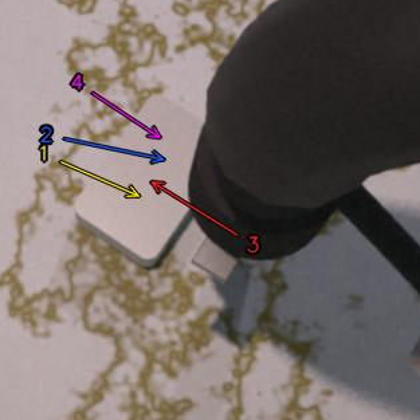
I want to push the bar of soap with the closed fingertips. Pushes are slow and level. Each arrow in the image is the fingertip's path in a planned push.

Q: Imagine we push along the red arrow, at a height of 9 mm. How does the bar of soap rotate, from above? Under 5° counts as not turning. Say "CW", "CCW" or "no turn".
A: no turn
